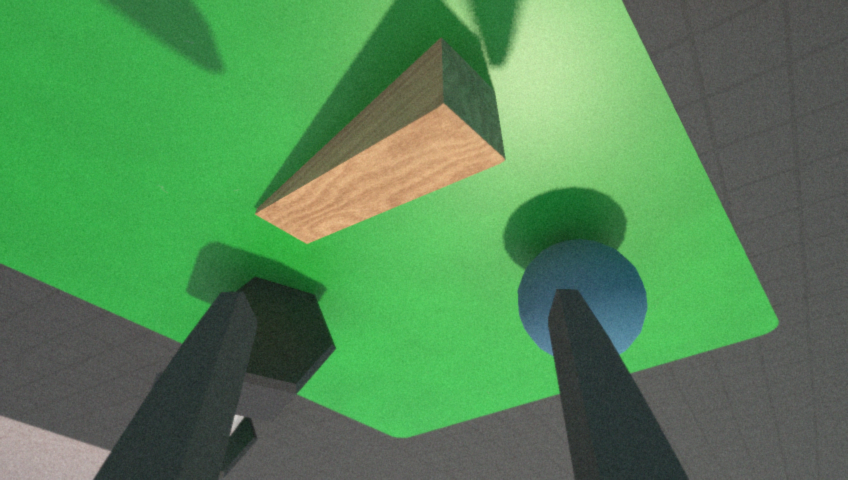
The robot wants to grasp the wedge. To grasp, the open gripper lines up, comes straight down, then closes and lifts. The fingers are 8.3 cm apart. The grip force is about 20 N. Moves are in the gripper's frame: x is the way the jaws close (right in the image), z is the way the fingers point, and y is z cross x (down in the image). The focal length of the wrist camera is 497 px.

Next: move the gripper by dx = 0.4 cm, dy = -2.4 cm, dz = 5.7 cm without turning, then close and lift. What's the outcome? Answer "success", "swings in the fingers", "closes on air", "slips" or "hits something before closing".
success

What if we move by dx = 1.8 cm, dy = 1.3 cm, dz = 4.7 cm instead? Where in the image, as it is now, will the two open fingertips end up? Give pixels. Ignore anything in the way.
(342, 215) and (576, 212)

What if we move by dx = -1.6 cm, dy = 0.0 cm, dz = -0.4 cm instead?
(187, 317) and (493, 315)

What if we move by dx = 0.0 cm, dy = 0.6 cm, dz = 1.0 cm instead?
(265, 289) and (543, 287)

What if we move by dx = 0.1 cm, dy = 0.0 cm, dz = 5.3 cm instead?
(289, 176) and (529, 173)

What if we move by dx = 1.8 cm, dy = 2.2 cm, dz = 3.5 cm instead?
(342, 258) and (577, 256)

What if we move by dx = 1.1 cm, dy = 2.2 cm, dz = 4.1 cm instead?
(324, 244) and (553, 242)

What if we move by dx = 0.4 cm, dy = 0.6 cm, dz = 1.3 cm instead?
(278, 281) and (554, 279)

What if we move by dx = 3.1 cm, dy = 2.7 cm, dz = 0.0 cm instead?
(370, 352) and (636, 351)
